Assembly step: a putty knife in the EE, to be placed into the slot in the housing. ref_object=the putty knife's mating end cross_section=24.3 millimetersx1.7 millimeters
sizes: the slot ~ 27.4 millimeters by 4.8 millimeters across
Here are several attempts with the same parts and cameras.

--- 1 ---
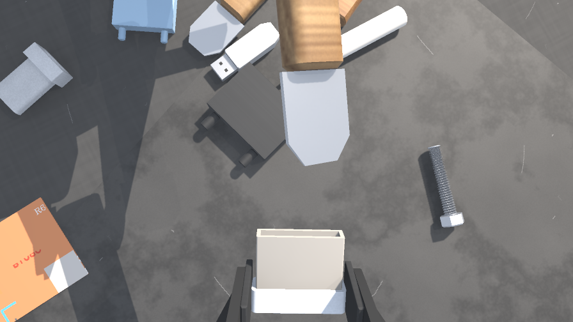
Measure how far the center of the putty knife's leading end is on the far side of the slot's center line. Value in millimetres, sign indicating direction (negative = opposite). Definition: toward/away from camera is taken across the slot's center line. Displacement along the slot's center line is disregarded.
0
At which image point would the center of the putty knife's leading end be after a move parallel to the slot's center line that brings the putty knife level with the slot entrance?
(317,234)
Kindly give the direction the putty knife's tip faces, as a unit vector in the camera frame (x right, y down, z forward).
[0.09, 0.99, 0.13]

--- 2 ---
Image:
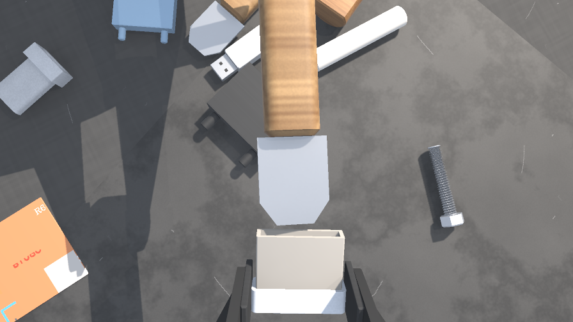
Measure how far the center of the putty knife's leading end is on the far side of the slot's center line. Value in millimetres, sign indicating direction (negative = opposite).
1
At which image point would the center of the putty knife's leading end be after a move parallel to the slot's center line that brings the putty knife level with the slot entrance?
(295,232)
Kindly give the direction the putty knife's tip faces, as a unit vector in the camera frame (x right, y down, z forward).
[0.04, 1.00, 0.00]

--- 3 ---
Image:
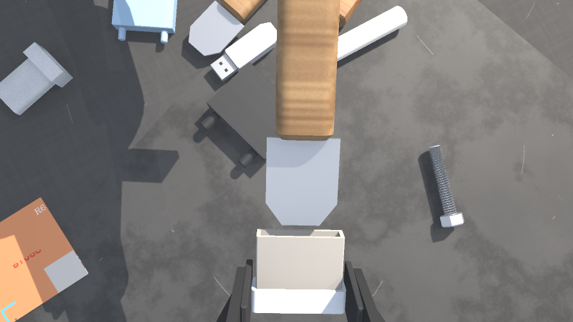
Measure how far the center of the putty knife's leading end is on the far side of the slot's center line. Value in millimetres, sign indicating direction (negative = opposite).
0
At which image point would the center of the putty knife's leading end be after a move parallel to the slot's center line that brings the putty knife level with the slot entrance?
(300,233)
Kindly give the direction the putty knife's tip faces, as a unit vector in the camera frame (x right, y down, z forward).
[-0.03, 0.98, 0.22]

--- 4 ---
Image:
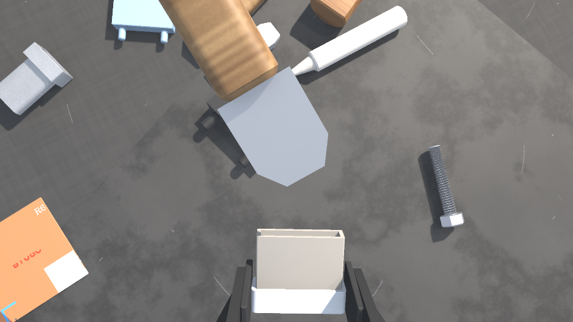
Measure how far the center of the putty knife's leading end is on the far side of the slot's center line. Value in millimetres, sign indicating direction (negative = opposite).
-15
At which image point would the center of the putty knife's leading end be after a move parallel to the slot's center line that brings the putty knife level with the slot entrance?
(303,251)
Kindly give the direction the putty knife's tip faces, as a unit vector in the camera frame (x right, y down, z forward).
[0.51, 0.84, 0.20]

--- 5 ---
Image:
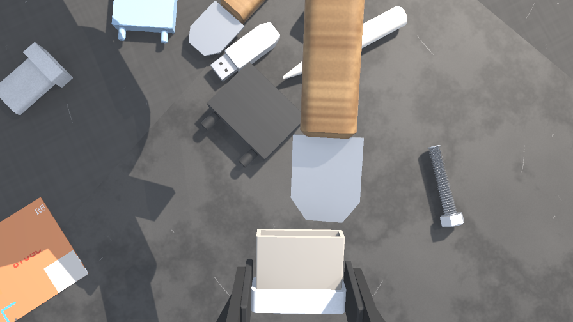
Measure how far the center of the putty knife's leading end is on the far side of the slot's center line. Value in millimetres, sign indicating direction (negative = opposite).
6
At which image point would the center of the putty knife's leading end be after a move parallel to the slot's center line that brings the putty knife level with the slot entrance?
(323,228)
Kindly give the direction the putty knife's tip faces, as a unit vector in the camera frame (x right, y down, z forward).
[-0.03, 0.98, 0.17]

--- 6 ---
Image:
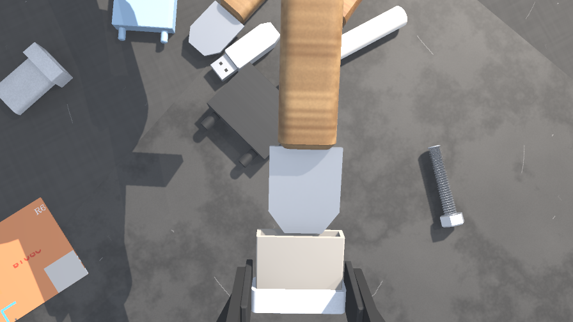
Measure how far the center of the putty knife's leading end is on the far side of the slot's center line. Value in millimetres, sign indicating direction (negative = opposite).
0
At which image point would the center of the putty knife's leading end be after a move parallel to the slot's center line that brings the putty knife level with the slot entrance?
(303,233)
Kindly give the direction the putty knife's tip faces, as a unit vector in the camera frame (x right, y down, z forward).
[-0.03, 0.98, 0.22]

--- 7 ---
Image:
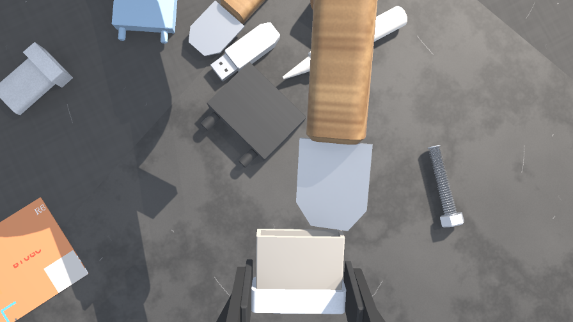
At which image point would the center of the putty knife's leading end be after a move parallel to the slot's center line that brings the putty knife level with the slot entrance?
(329,234)
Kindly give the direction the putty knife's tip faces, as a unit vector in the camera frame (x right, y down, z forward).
[-0.05, 0.98, 0.20]

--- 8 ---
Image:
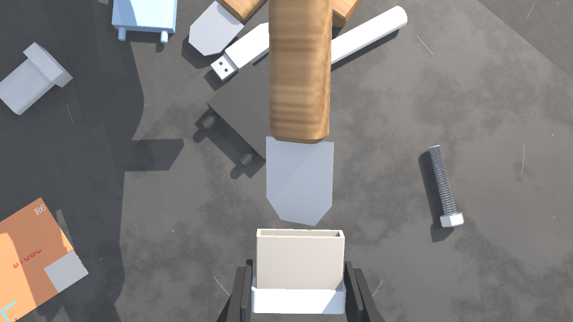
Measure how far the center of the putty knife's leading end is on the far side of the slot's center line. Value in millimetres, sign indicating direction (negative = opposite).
5
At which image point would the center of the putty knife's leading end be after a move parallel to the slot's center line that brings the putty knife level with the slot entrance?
(297,227)
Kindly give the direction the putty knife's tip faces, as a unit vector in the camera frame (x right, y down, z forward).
[0.00, 0.96, 0.27]
